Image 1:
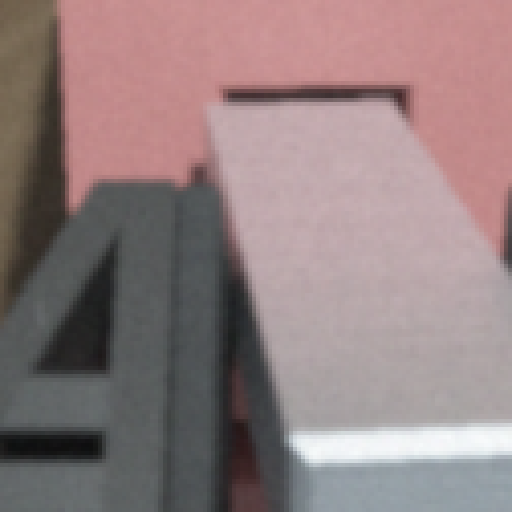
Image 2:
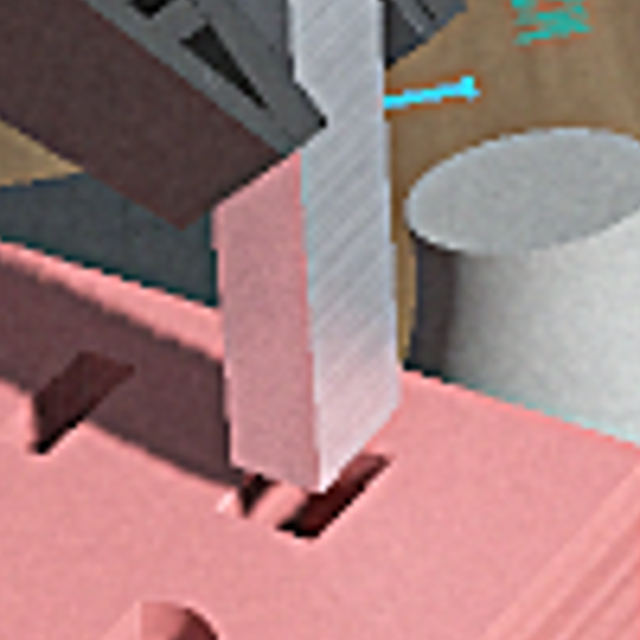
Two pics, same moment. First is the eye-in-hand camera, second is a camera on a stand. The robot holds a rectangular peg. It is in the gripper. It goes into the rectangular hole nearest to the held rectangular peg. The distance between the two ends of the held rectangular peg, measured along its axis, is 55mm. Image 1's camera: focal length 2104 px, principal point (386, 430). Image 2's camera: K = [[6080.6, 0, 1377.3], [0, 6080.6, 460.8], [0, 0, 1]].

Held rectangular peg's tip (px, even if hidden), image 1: (298, 158)
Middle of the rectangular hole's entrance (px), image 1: (316, 151)
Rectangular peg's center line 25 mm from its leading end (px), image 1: (348, 278)
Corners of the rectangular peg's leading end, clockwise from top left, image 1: (214, 112), (379, 108), (379, 202), (217, 207)
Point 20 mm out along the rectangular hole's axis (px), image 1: (328, 238)
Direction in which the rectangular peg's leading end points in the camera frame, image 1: [-0.13, -0.34, 0.93]
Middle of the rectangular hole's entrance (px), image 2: (306, 481)
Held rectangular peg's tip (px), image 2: (317, 441)
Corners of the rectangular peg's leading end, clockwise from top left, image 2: (316, 390), (388, 413), (318, 493), (245, 469)
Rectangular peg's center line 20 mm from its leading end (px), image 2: (302, 201)
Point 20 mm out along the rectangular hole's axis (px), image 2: (303, 231)
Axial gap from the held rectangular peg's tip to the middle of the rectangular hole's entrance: 2.6 mm
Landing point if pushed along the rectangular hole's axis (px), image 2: (317, 473)
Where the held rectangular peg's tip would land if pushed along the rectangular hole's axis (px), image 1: (297, 148)
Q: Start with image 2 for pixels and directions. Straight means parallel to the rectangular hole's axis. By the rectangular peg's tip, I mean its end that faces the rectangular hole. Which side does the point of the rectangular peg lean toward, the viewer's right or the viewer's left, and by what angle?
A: The viewer's right, 2°
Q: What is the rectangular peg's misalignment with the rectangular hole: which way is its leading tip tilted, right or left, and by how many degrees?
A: Right, 2 degrees
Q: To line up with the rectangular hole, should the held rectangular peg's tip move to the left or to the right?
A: Left
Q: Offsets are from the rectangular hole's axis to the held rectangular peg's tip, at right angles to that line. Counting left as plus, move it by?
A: 0.7 mm
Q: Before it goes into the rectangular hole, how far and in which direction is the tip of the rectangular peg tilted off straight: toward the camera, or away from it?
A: 3° away from the camera
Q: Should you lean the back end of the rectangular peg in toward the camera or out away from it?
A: away
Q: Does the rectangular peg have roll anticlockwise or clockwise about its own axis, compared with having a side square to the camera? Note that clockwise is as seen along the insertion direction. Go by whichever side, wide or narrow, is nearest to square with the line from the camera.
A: Clockwise
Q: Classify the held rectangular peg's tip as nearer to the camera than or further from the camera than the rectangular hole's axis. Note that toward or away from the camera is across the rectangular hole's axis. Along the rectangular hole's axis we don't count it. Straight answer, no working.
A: Further
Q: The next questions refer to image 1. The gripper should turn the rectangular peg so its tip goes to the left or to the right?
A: So the tip goes to the right.
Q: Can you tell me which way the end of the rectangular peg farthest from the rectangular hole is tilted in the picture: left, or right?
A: Right
